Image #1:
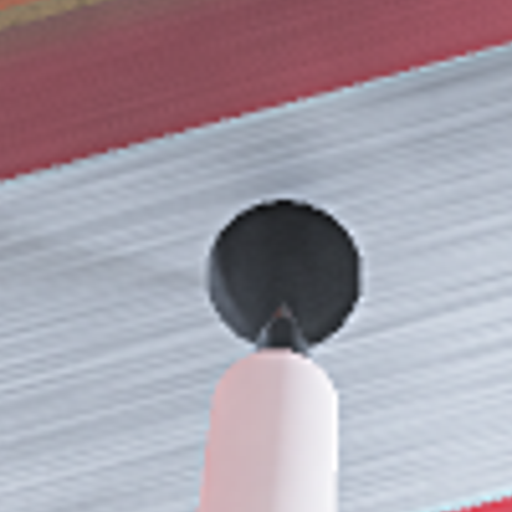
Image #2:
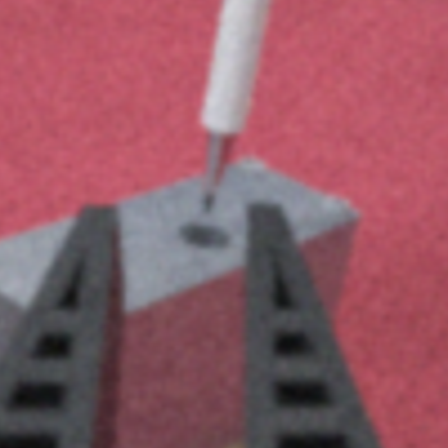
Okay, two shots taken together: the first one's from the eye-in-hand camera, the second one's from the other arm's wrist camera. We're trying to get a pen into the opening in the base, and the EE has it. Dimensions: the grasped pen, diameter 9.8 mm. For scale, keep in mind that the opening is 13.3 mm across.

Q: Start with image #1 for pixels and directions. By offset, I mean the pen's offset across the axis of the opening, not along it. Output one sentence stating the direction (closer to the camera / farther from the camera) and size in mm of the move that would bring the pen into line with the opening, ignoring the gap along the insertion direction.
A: Move it 1.2 mm closer to the camera.
